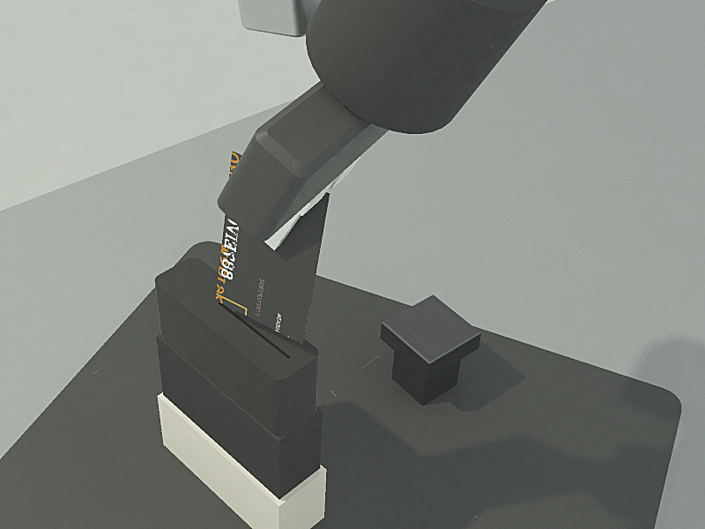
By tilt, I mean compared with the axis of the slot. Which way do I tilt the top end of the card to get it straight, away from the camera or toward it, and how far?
Toward the camera, 7.3 degrees
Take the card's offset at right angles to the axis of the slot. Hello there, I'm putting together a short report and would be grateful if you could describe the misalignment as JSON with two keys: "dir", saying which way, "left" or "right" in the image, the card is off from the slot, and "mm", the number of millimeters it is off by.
{"dir": "right", "mm": 2.9}
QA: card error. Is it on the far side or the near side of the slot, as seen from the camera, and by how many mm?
Near side, 3.8 mm
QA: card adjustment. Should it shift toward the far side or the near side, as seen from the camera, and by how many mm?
Far side, 3.8 mm
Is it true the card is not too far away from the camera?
Yes
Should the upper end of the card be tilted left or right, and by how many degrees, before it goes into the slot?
Left, 7.5 degrees
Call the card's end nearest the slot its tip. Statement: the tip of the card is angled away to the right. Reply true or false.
false
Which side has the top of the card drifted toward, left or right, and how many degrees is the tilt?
Right, 7.5°
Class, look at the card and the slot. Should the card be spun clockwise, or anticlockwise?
clockwise
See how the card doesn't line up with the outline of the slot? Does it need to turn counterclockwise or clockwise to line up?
clockwise
